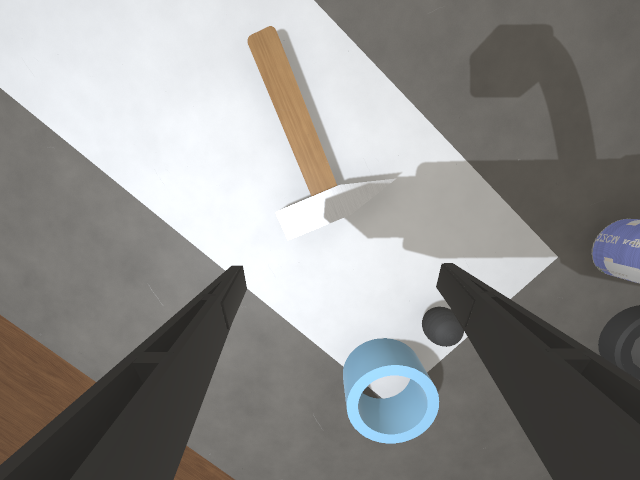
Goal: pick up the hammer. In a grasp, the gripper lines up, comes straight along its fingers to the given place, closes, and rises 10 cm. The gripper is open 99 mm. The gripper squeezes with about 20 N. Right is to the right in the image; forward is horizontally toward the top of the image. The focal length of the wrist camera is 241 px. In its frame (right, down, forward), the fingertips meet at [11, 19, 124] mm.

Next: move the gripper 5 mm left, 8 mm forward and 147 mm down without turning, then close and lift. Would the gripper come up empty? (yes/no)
yes
